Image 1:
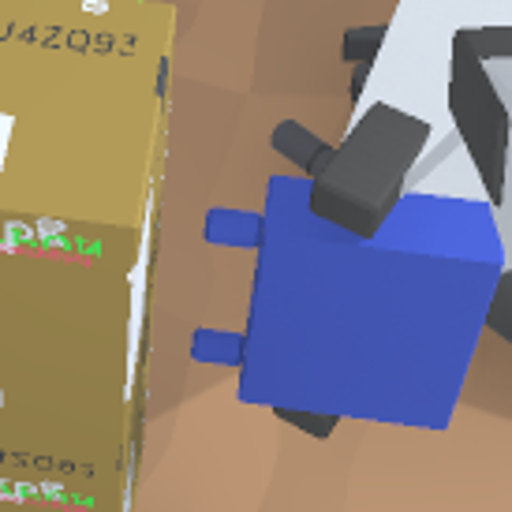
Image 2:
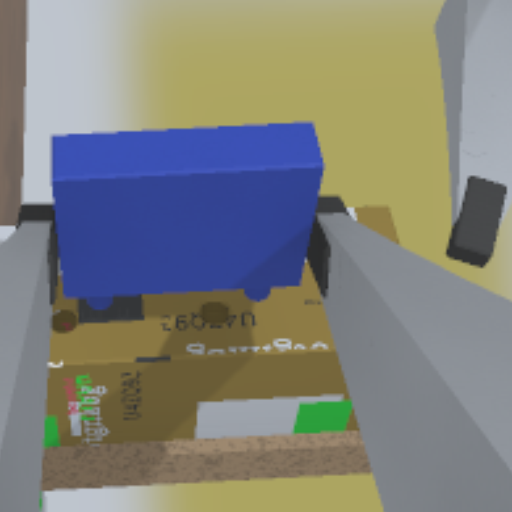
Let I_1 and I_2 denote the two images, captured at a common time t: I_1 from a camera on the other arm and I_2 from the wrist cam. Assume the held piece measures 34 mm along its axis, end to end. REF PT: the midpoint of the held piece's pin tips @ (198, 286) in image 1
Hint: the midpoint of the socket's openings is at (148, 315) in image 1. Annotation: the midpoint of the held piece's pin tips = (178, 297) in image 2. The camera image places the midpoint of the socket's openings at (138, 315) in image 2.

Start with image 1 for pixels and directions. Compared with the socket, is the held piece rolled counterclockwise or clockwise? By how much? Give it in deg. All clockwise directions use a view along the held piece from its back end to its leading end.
0 degrees
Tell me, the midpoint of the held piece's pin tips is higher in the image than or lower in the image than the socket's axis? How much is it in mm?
4.4 mm higher
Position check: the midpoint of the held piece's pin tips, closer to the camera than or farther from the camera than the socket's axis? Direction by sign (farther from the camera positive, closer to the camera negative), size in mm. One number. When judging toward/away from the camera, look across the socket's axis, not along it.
-4.8
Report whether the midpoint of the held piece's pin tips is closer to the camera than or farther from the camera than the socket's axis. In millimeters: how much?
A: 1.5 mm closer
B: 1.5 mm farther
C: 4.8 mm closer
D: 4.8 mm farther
C
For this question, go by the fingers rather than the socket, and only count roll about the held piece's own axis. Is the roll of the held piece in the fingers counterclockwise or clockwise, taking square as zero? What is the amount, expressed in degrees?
2 degrees counterclockwise
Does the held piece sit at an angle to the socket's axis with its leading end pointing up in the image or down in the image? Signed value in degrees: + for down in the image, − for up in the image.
0
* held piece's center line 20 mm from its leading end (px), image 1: (360, 308)
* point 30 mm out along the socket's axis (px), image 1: (387, 347)
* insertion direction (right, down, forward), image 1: [-0.99, -0.13, 0.10]
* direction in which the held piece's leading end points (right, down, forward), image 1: [-0.99, -0.13, 0.10]
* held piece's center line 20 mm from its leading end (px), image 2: (182, 215)
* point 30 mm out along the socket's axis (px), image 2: (137, 194)
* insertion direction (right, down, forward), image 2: [0.03, 0.61, 0.79]
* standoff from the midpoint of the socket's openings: 5.8 mm
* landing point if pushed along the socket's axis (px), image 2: (177, 317)
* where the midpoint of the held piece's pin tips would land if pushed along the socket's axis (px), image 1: (151, 280)
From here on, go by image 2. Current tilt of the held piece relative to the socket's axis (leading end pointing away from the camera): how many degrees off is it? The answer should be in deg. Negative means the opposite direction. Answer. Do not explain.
0
